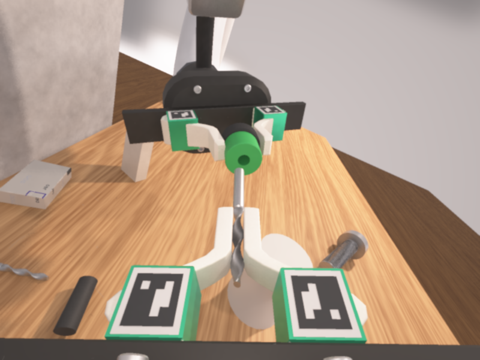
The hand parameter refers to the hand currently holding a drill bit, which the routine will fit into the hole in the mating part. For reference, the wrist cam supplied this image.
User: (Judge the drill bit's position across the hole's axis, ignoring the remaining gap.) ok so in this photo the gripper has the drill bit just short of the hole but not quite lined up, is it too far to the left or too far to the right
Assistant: too far to the left
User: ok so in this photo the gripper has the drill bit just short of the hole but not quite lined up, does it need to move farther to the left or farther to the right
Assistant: farther to the right
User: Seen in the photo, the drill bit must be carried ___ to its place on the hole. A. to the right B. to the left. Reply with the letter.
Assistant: A
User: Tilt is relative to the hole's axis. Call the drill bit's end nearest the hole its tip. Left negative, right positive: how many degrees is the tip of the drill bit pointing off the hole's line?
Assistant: 8°
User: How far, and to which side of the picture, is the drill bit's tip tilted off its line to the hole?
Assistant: 8° to the right
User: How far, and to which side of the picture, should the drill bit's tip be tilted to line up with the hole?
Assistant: 8° to the left
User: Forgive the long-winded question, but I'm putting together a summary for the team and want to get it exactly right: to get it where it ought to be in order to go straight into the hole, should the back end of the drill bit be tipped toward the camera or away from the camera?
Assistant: Toward
